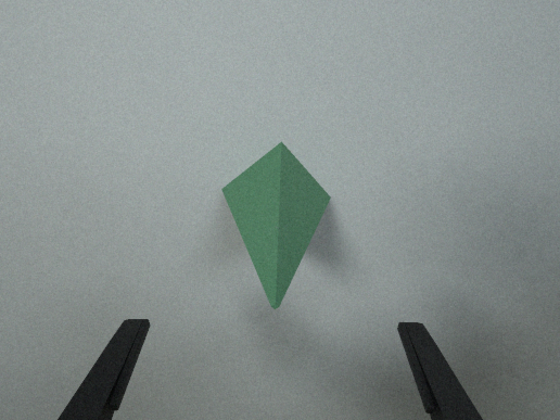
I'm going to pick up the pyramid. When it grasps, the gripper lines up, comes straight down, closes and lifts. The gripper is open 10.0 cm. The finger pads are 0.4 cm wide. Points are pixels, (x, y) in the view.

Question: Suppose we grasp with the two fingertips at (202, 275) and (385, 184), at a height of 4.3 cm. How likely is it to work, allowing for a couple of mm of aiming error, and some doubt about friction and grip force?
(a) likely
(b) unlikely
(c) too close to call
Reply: a
